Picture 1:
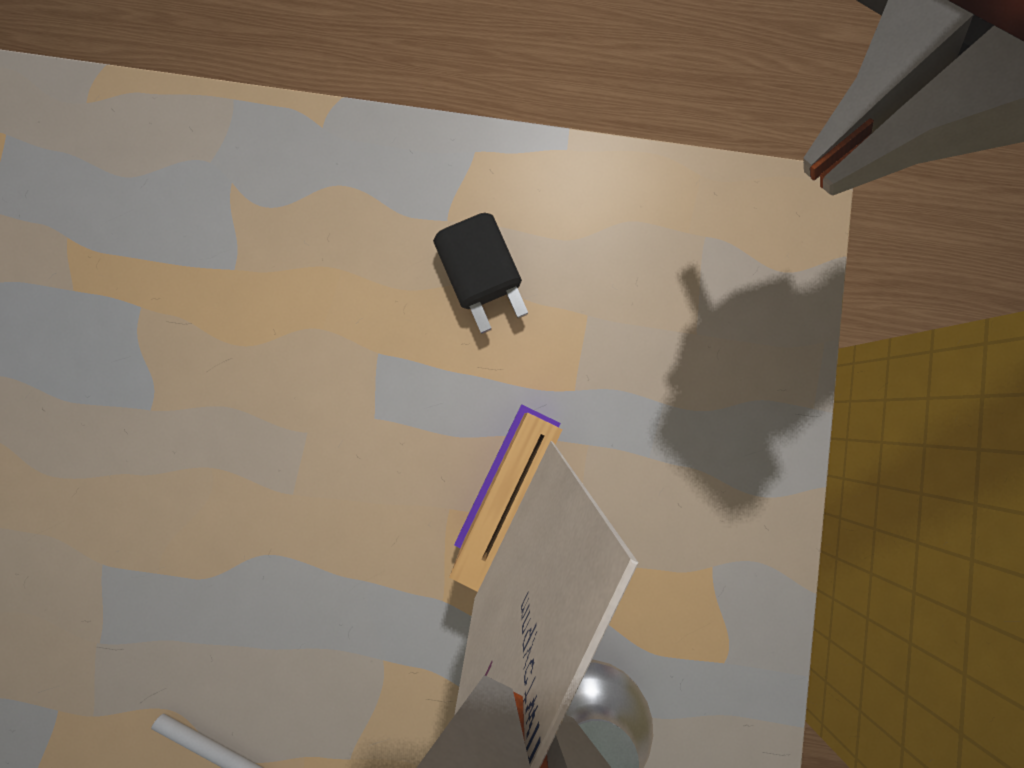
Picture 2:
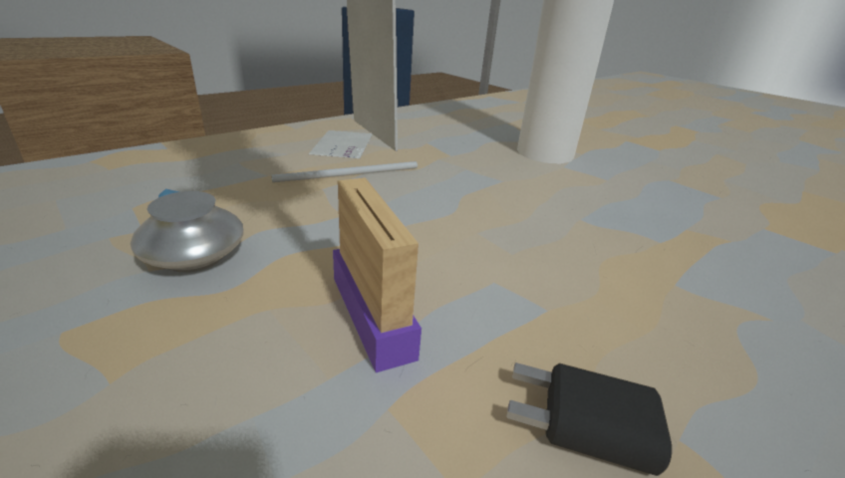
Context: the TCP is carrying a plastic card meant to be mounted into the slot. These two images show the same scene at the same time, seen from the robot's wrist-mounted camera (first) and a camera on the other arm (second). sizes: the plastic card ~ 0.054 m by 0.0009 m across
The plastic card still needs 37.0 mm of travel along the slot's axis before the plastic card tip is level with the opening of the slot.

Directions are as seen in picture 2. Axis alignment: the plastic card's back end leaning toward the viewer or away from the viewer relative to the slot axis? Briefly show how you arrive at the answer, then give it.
If it were straight, the plastic card would be seen about 73° from end-on
It's seen about 76° from end-on
Its back end leans 76 - 73 = 3° away from the viewer, so its tip points toward the viewer
So: away
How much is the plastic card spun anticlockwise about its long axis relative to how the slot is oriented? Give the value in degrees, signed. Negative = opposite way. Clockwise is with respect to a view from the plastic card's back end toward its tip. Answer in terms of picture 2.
0
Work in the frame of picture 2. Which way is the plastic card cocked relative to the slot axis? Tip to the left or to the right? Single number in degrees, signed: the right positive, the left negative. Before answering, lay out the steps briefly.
Tip at (373, 134)
30 mm back along its center line: (370, 58)
If it were straight, that would be at (374, 58)
The difference has a component of 4.2 px to the left
At about 2.58 px/mm, that's 4.2 / 2.58 = 1.6 mm
Its back end leans asin(1.6 / 30) = 3° that way, so its tip points to the right
So: +3
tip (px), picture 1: (513, 519)
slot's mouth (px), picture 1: (513, 496)
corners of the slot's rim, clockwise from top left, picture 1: (540, 434), (544, 436), (485, 560), (481, 558)
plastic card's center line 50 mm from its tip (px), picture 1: (515, 608)
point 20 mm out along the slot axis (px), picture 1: (513, 508)
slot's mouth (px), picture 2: (372, 211)
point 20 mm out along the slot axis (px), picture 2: (372, 171)
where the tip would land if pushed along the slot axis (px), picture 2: (372, 211)
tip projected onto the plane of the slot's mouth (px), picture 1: (513, 496)
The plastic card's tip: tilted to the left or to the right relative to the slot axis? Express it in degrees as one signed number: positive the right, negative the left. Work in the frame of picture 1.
0
